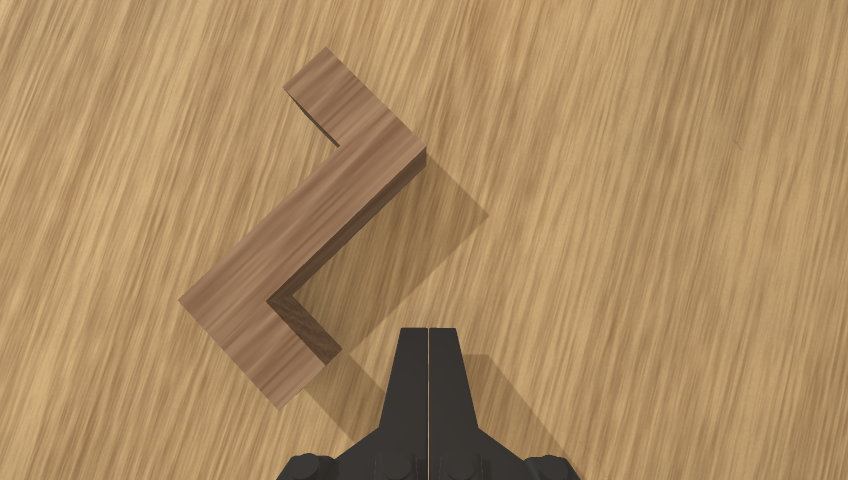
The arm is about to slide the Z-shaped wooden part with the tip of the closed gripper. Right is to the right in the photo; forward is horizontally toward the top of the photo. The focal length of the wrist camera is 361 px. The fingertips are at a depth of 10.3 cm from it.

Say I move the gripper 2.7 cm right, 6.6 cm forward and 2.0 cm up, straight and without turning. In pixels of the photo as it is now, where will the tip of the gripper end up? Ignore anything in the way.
(539, 83)

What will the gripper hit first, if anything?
Nothing

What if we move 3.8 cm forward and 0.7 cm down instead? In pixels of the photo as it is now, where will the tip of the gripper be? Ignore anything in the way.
(428, 213)

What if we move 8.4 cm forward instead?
(428, 59)

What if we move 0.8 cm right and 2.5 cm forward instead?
(456, 254)

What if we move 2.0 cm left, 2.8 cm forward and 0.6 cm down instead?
(363, 246)
